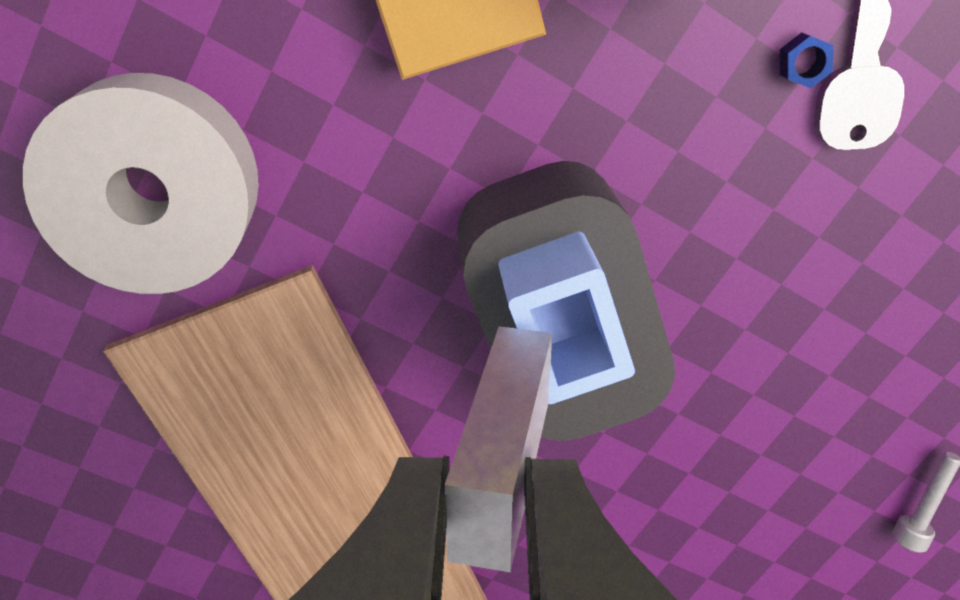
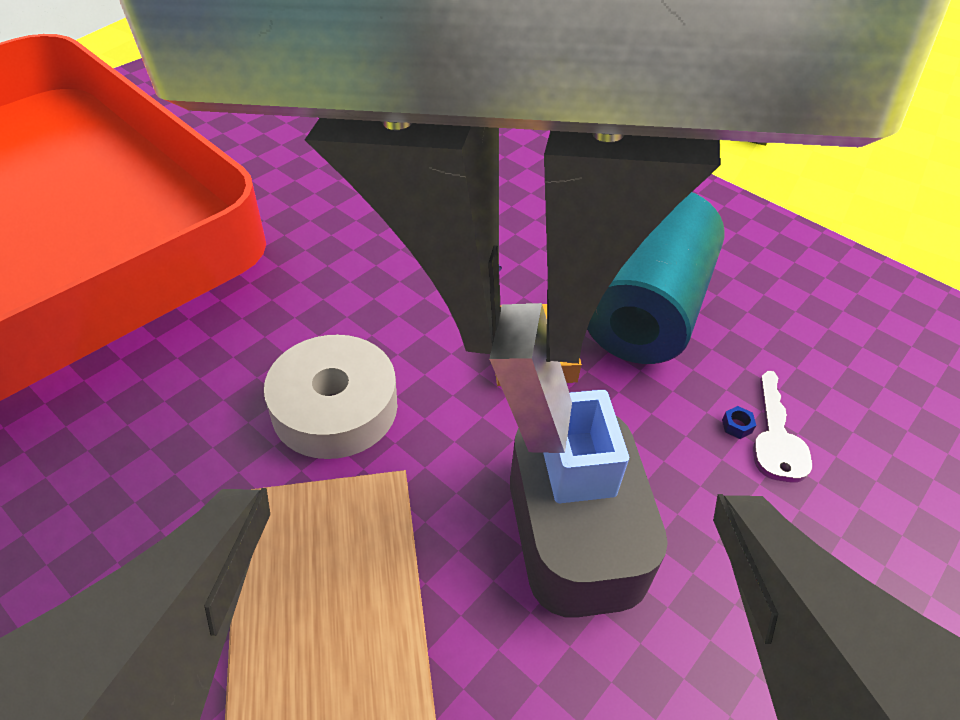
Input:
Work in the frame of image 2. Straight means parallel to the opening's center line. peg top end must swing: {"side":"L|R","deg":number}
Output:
{"side":"R","deg":16}

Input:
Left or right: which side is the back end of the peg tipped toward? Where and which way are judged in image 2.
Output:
Left

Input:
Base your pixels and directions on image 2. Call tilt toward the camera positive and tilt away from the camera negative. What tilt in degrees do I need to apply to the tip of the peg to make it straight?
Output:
+7°

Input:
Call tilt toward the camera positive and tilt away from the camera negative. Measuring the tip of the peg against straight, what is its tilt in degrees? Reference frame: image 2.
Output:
-7°

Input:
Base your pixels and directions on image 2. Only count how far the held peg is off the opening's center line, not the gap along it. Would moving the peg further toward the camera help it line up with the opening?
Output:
No

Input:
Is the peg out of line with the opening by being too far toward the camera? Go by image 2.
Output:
Yes

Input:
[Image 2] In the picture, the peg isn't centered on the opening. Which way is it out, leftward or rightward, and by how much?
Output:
Leftward, 9.5 mm

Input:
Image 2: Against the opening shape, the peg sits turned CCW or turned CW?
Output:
CW

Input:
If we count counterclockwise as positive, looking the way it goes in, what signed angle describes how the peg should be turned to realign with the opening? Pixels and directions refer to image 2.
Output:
20°
